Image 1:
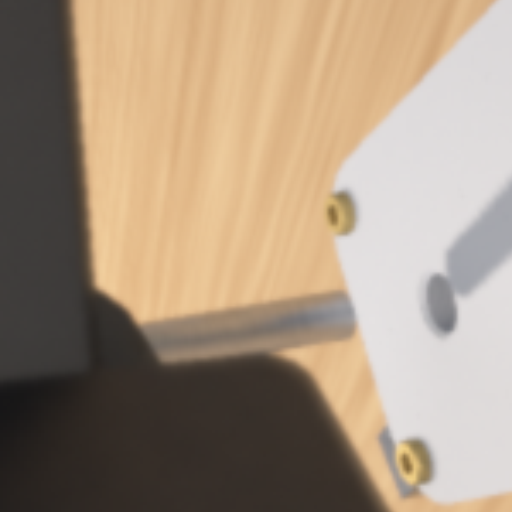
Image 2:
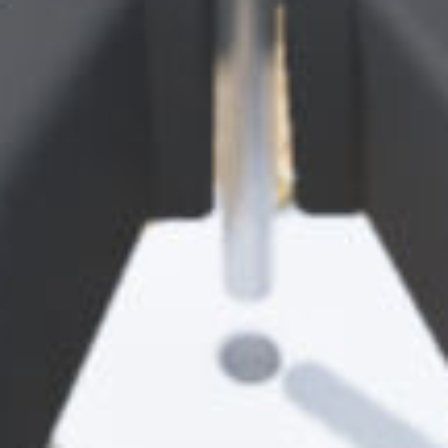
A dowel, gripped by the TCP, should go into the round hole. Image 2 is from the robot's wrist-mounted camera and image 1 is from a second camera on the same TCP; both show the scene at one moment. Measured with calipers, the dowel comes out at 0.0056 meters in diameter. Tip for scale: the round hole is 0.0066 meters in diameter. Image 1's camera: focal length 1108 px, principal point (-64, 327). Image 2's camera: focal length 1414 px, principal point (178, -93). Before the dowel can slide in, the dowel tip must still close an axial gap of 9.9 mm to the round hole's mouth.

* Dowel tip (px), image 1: (344, 314)
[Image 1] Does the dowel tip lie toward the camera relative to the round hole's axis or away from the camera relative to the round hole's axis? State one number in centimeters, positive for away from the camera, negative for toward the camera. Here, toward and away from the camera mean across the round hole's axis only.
0.12
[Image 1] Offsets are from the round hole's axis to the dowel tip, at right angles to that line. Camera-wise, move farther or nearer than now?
Nearer
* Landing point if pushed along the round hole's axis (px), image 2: (251, 343)
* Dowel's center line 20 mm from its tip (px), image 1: (168, 343)
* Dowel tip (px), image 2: (248, 280)
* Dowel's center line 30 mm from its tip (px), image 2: (246, 55)
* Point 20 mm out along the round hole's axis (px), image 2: (244, 222)
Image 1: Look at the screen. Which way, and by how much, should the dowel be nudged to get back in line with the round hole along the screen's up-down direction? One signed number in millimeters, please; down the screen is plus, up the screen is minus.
+0.8 mm
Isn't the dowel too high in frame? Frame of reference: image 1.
Yes
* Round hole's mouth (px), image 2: (251, 354)
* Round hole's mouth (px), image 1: (437, 304)
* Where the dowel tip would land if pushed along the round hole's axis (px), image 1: (430, 298)
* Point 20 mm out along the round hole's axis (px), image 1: (261, 337)
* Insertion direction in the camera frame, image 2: [0.06, 0.81, 0.58]
